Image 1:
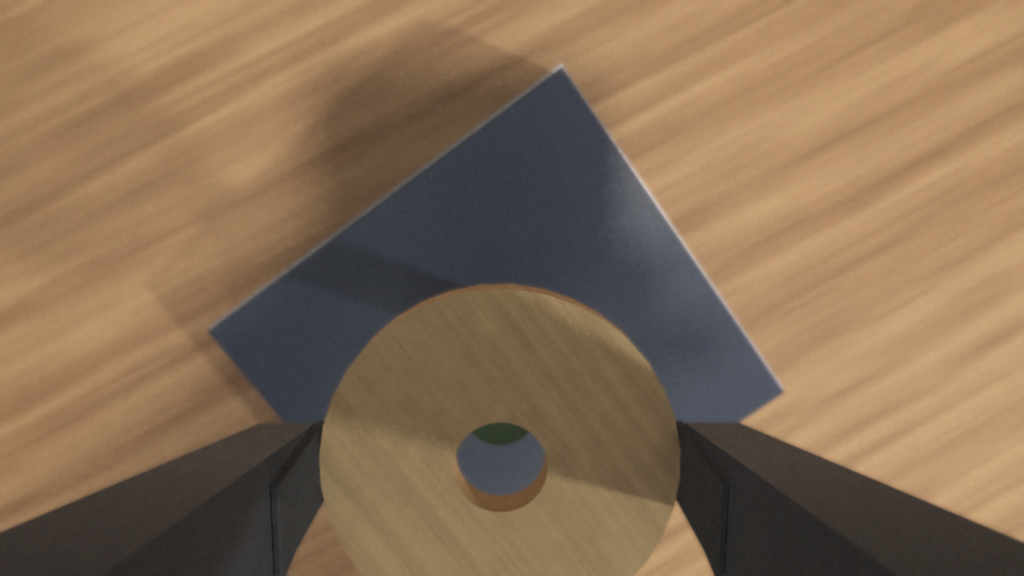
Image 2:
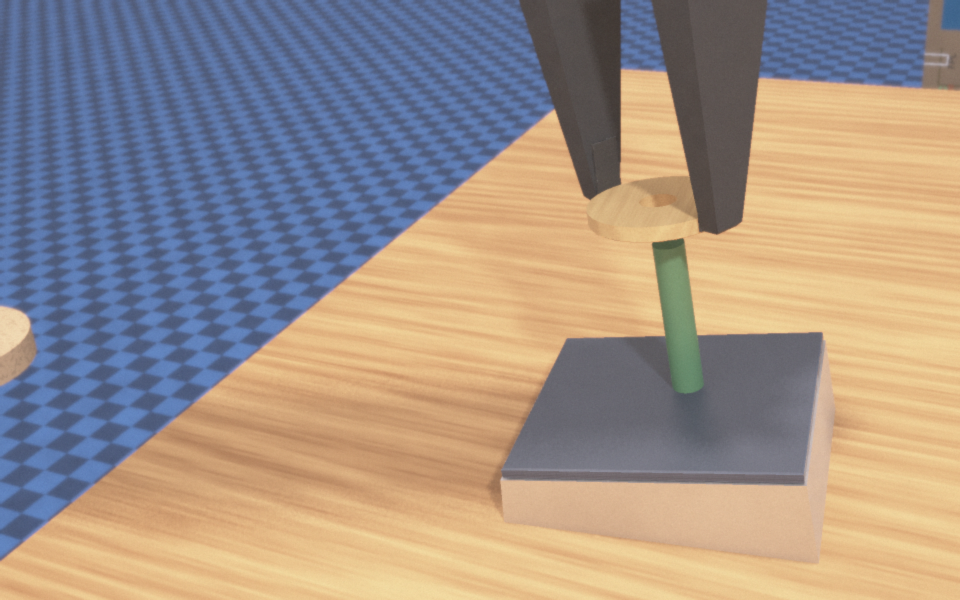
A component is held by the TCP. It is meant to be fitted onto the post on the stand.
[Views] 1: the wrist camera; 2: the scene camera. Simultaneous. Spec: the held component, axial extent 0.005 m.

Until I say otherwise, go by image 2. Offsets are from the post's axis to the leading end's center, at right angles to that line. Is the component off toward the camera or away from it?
toward
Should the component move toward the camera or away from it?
away
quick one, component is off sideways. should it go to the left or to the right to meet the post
to the right
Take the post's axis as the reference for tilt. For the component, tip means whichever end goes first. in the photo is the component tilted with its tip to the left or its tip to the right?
left
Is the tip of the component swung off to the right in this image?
No.
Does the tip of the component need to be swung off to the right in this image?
Yes.
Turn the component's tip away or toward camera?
away
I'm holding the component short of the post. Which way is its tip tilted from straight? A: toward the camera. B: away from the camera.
A
